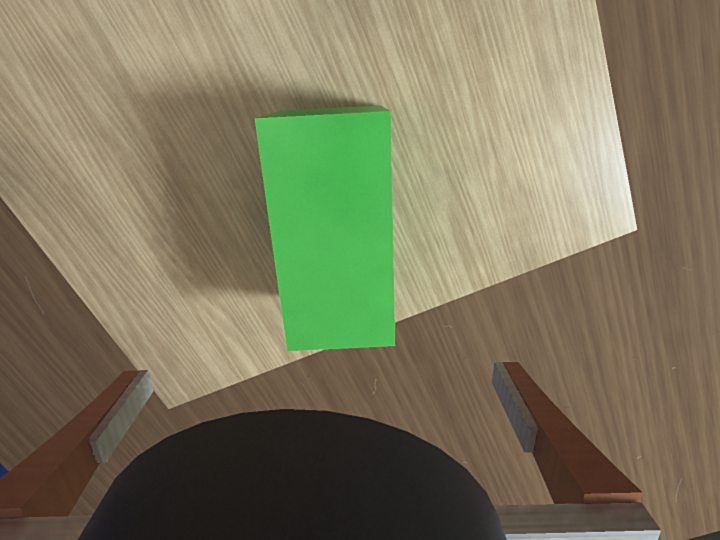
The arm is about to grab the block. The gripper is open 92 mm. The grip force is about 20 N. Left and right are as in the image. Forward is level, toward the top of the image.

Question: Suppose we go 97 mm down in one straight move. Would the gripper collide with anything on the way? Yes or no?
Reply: No
